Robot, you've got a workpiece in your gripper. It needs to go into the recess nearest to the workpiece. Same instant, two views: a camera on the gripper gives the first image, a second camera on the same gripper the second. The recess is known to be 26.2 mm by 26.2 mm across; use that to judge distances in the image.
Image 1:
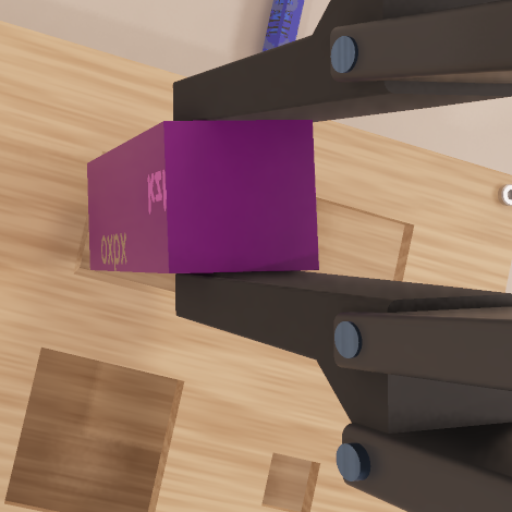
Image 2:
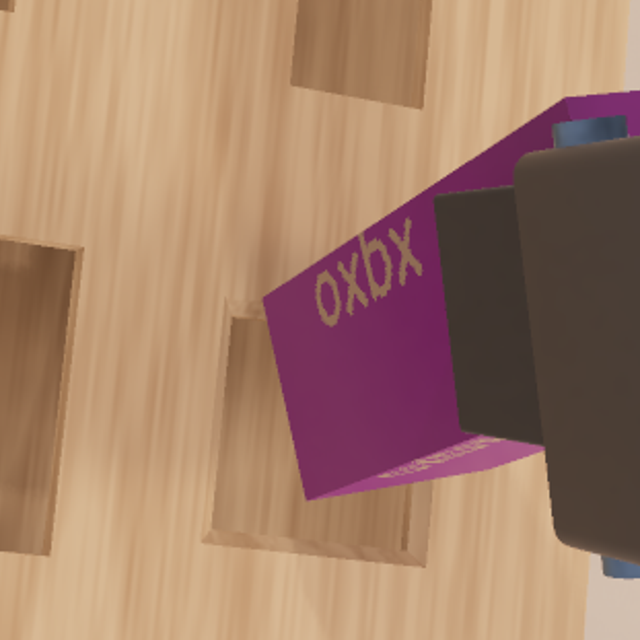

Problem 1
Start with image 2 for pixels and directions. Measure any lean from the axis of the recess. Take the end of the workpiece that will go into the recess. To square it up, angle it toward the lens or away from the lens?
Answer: Away from the lens
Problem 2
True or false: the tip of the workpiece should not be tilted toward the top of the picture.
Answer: False
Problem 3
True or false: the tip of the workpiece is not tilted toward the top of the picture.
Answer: True
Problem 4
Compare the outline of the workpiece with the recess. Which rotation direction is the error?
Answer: Counterclockwise
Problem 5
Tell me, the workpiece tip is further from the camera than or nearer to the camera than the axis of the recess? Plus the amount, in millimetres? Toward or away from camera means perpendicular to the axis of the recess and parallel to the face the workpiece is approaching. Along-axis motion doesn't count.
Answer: further, 3 mm
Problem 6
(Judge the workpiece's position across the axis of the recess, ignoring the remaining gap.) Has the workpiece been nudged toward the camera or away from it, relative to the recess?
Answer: Away from it
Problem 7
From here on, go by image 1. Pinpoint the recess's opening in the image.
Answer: (145, 227)
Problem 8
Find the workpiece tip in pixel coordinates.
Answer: (141, 215)
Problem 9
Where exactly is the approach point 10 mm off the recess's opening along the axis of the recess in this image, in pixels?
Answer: (162, 227)
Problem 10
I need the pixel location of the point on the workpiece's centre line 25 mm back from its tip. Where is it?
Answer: (170, 209)
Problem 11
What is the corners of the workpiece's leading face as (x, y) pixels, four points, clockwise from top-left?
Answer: (86, 163), (192, 161), (196, 267), (90, 270)
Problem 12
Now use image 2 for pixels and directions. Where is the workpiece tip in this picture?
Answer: (376, 384)
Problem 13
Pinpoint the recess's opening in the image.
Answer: (326, 433)
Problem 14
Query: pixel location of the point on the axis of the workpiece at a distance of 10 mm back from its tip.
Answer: (413, 366)
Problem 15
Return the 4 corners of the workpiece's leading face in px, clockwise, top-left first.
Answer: (261, 298), (442, 274), (488, 469), (305, 501)
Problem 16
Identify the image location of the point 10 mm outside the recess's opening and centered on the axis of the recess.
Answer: (360, 431)
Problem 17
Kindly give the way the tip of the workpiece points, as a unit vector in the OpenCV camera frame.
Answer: [-0.31, 0.25, 0.92]
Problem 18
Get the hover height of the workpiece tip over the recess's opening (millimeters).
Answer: 10 mm
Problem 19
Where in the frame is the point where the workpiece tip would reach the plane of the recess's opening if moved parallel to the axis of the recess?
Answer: (341, 388)
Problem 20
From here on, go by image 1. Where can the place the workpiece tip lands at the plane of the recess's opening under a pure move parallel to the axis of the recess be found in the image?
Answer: (124, 216)
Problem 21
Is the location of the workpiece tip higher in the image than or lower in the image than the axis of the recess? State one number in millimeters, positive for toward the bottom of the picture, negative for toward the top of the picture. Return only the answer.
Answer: -3
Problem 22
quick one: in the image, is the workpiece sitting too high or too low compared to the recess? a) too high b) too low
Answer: a
